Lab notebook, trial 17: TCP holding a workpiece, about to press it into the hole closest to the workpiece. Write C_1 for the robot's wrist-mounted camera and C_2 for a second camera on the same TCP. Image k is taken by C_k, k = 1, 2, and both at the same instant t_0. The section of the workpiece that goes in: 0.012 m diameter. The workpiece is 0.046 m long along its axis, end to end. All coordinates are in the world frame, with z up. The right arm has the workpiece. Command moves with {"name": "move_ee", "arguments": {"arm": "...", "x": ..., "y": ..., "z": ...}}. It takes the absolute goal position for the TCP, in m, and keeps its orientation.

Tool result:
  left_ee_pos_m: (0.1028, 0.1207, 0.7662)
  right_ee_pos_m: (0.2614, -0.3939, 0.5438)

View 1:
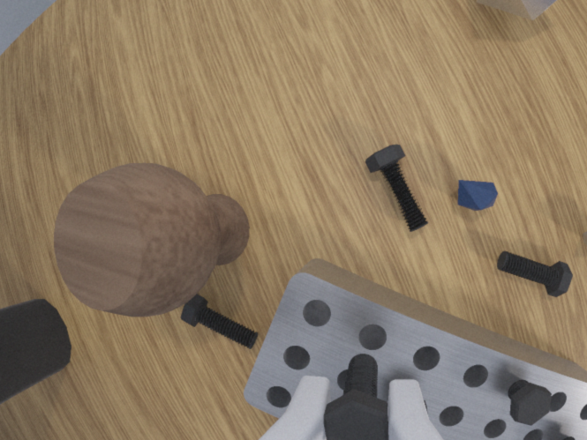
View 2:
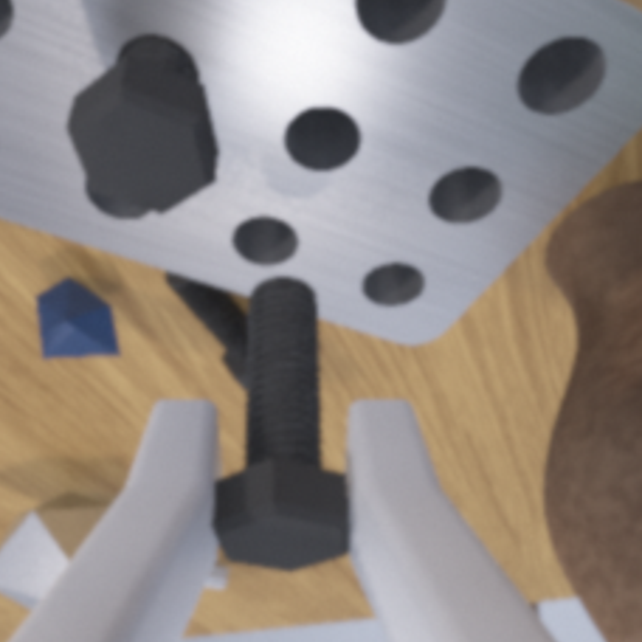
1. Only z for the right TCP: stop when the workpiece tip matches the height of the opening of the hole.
{"name": "move_ee", "arguments": {"arm": "right", "x": 0.2614, "y": -0.3939, "z": 0.5248}}
